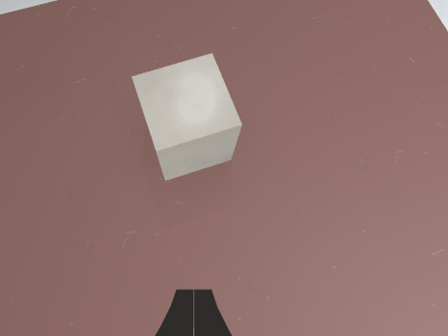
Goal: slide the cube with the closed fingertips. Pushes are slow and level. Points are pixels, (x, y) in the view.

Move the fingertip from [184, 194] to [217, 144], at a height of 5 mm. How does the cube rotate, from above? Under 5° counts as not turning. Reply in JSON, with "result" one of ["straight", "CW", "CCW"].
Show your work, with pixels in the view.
In the view, it goes mostly up.
The center of mass is at [186, 122]. Projected to the push's height, it's at [187, 137].
The push's line passes right of the center of mass.
Pushing up, right of the center of mass, turns it counterclockwise.
Answer: {"result": "CCW"}
